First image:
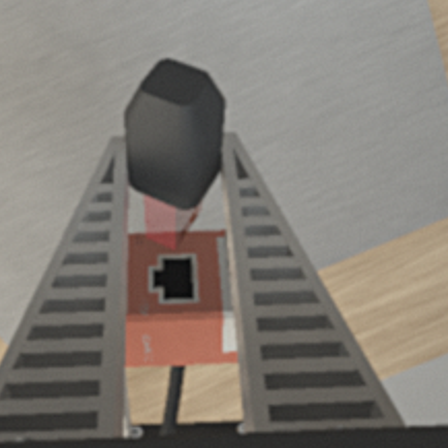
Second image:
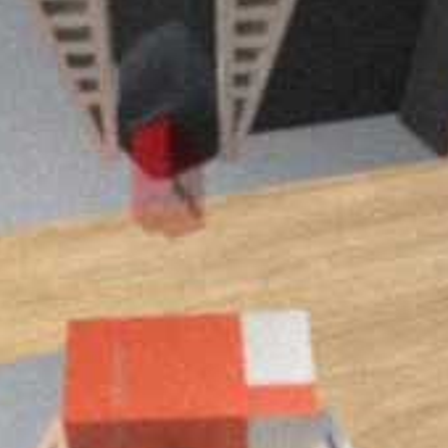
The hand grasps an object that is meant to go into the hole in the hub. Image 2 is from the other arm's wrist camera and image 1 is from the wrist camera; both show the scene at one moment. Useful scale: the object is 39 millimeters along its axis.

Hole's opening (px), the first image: (177, 278)

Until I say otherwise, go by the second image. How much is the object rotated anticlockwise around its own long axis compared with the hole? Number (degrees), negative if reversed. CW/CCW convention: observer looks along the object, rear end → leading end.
-29.5
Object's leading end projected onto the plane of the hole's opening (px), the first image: (177, 299)
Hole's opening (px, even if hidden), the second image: (174, 359)
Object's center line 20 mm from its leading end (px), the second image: (169, 125)
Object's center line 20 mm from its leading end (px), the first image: (175, 158)
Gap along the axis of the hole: 24.8 mm

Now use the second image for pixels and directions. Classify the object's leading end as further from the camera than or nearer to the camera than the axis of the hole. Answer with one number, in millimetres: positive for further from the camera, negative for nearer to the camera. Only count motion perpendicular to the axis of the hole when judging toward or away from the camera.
-5.9
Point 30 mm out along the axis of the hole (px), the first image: (174, 184)
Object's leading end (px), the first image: (174, 223)
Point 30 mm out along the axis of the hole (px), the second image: (170, 220)
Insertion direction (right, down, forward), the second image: [0.03, 0.82, -0.57]

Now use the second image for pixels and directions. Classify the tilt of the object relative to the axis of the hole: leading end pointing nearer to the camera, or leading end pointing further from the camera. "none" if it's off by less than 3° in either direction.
Further

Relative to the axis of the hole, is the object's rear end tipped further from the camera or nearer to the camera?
Nearer
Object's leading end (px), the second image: (168, 215)
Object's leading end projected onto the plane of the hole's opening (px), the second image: (171, 333)
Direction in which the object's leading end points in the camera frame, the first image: [-0.01, 0.66, 0.75]

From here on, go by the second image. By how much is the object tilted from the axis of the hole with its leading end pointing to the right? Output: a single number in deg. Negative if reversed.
-1.3
